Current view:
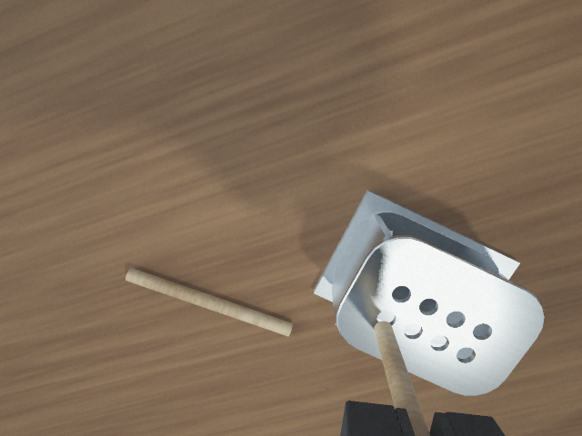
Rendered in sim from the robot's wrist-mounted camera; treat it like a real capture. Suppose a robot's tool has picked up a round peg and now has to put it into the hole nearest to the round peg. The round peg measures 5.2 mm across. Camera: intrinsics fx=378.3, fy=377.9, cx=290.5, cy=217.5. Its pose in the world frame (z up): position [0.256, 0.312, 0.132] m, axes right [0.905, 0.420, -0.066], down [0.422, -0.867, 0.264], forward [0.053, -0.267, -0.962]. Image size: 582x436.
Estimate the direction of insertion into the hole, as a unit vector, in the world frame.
[0.00, 0.00, -1.00]

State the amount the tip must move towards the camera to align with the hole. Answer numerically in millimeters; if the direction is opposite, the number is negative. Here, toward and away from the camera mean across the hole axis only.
2

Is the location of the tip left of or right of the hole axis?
Left

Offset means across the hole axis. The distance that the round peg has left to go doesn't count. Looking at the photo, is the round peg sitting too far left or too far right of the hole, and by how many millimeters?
Too far left, 2 mm

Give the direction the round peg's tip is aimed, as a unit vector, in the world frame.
[0.00, 0.00, -1.00]

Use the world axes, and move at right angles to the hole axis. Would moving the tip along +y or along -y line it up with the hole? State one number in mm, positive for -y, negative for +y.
-3

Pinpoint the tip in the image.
(383, 329)

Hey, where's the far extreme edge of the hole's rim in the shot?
(389, 326)

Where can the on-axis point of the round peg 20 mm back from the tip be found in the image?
(397, 375)

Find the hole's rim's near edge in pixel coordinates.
(383, 310)

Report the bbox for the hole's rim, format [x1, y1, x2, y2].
[377, 310, 395, 327]

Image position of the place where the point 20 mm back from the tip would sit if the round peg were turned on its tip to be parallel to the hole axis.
(397, 375)

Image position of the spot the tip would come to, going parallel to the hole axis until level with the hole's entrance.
(382, 326)

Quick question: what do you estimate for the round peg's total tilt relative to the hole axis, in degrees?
0
